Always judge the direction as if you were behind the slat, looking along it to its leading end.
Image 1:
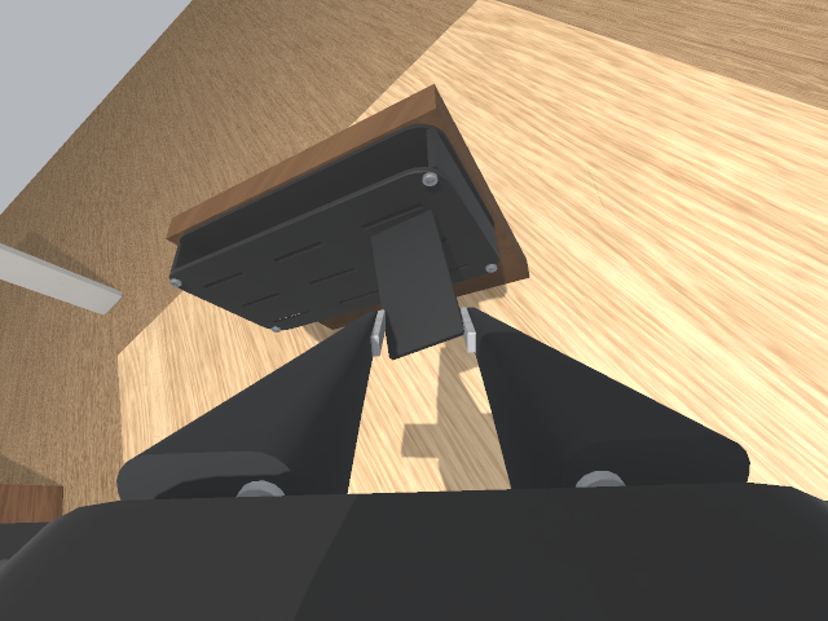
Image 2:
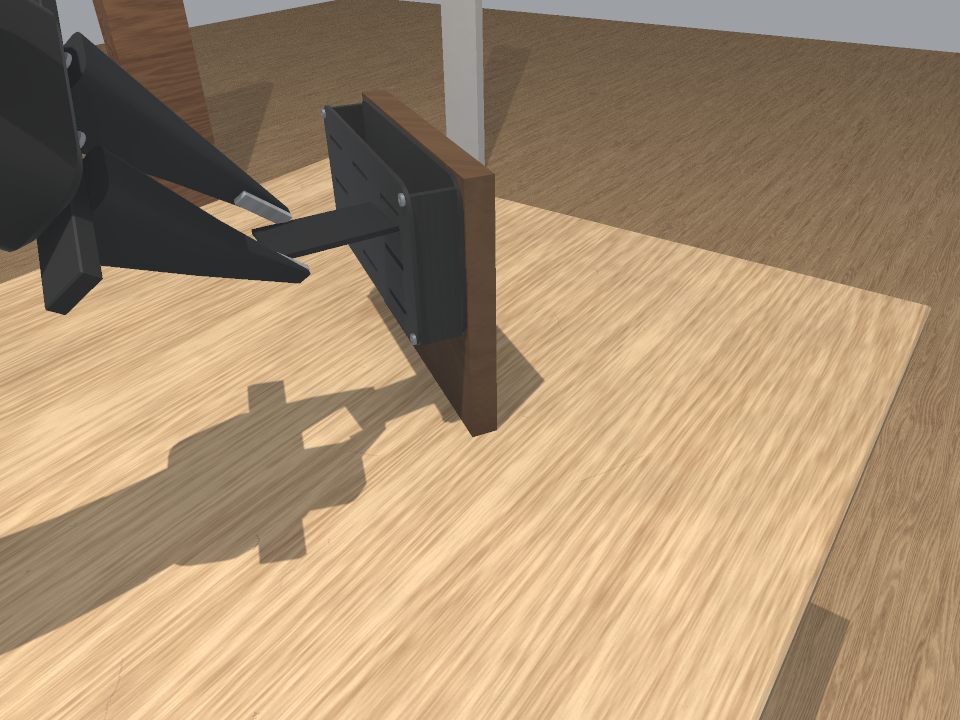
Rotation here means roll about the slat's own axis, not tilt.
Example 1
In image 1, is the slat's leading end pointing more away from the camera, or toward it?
away

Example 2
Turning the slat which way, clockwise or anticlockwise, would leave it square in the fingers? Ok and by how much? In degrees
clockwise, 22°

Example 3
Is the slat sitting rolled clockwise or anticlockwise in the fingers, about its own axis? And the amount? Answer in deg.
anticlockwise, 22°
